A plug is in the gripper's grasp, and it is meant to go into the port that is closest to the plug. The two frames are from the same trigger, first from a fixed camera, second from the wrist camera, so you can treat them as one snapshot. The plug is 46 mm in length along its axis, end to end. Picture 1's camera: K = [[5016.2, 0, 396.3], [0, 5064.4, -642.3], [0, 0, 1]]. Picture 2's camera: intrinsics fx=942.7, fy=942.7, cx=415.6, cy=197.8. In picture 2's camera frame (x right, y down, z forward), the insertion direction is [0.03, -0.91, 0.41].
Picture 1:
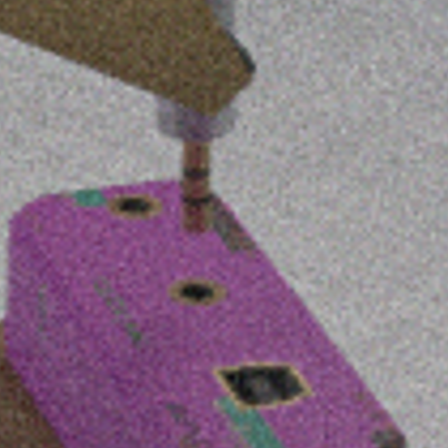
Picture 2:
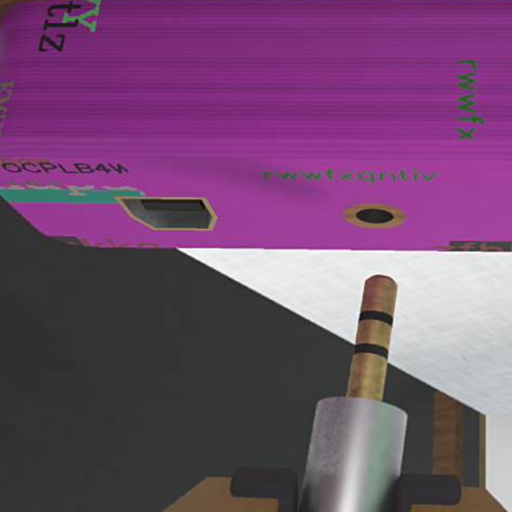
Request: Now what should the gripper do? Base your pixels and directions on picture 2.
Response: Tilt the plug's back end 5 degrees to the right and 4 degrees further from the camera, pivoting on its tip. Move the plug 1 mm to the left. Then push it straight in.
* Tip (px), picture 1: [196, 229]
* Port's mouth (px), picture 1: [197, 292]
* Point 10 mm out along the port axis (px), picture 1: [200, 211]
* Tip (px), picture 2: [382, 279]
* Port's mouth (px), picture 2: [374, 215]
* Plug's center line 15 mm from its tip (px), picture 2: [360, 421]
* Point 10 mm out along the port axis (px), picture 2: [369, 304]
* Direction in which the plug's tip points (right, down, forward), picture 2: [0.12, -0.87, 0.47]
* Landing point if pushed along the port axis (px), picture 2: [385, 216]
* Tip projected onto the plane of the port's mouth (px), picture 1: [194, 287]
